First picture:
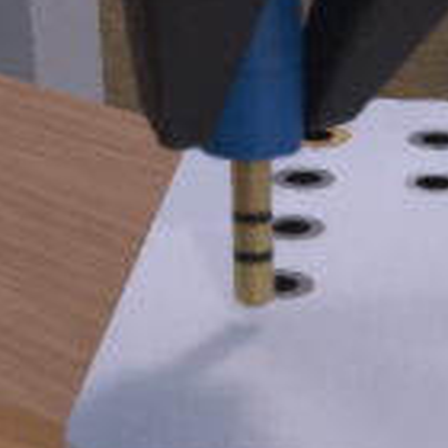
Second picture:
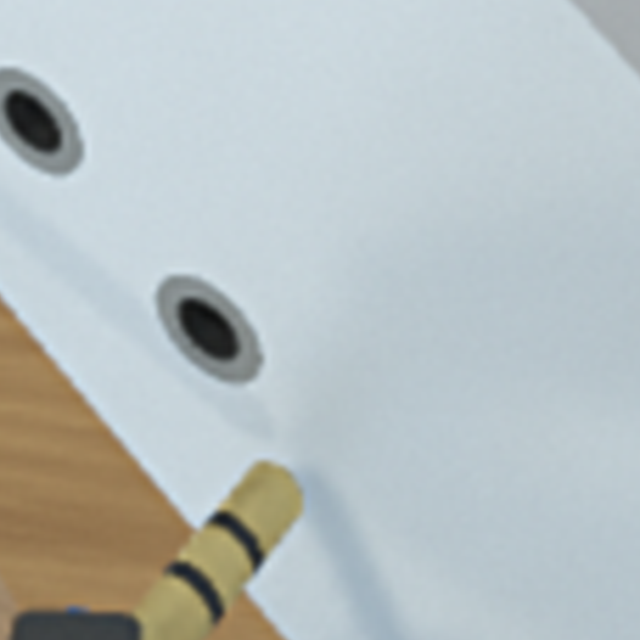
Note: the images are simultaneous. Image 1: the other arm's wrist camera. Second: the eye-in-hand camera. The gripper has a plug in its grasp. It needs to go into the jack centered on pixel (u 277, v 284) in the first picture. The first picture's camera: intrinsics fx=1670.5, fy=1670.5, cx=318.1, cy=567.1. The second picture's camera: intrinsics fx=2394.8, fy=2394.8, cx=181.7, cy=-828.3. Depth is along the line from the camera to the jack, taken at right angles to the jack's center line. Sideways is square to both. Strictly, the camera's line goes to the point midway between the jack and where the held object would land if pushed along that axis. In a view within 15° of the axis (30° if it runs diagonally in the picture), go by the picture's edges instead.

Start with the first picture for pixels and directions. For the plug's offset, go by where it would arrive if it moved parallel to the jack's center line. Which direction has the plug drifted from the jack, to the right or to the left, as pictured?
It has drifted to the left.

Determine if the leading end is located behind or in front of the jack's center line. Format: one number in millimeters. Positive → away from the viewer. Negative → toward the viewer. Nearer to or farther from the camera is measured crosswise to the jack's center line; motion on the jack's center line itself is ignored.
-7.9

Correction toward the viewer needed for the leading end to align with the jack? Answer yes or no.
No

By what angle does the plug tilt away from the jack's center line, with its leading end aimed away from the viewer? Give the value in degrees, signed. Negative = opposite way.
-3.1

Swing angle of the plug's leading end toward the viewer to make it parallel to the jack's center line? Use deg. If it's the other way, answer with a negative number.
-3.1

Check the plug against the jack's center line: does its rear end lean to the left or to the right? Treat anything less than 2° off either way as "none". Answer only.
none

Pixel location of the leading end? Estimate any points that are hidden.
(254, 302)

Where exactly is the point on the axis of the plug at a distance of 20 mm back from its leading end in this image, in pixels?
(249, 74)

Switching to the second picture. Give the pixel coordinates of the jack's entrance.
(208, 329)

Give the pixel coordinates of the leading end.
(282, 482)

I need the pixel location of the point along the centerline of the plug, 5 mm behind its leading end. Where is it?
(227, 551)

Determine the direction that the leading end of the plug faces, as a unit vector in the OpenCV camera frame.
[0.60, -0.31, 0.73]

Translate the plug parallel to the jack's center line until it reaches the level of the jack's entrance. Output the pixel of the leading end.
(299, 458)

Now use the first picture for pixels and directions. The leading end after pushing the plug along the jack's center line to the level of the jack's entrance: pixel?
(254, 320)
